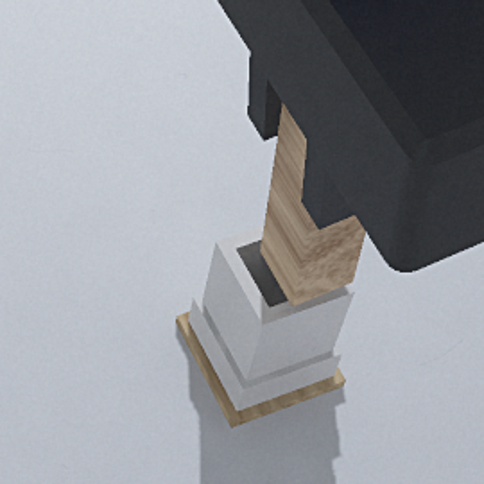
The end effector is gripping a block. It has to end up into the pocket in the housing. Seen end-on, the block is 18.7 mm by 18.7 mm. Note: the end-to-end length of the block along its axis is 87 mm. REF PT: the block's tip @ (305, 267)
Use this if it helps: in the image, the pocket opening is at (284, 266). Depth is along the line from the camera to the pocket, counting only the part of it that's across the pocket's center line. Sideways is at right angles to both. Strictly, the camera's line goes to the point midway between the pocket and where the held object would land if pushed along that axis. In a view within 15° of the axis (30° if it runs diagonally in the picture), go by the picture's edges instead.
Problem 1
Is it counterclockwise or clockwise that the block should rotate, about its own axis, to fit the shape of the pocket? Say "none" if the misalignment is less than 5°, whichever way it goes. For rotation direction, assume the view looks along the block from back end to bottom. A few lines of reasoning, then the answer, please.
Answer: Across its bottom, its midline runs from (278, 278) to (333, 256)
Matched to the pocket, that would run from (278, 278) to (333, 257)
So it's rolled about 0°
Answer: none
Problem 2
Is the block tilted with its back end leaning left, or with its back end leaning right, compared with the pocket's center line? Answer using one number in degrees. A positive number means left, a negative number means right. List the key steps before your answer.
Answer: Bottom at (305, 267)
20 mm back along its center line: (312, 234)
If it were straight, that would be at (317, 230)
The difference has a component of 3.8 px left
At about 3.84 px/mm, that's 3.8 / 3.84 = 1.0 mm
Its back end leans asin(1.0 / 20) = 3° that way, so its bottom points right
Answer: 3
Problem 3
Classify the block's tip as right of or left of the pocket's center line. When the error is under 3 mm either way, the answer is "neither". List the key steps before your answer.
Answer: Bottom at (305, 267), pocket at (284, 266)
Gap along the axis ≈ 1.2 mm
Pushed straight in, it lands at (305, 270)
Its miss has a component of 20.9 px right
Scale that way ≈ 3.69 px/mm
Offset = 20.9 / 3.69 = 5.7 mm
Answer: Right
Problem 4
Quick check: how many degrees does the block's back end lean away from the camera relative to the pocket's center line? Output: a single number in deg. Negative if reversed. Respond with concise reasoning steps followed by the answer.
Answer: Bottom at (305, 267)
20 mm back along its center line: (312, 234)
If it were straight, that would be at (317, 230)
The difference has a component of 5.2 px toward the camera
At about 3.1 px/mm, that's 5.2 / 3.1 = 1.7 mm
Its back end leans asin(1.7 / 20) = 5° that way, so its bottom points away from the camera
Answer: -5
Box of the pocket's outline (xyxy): [235, 226, 334, 307]
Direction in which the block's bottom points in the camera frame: [0.10, 0.58, 0.81]
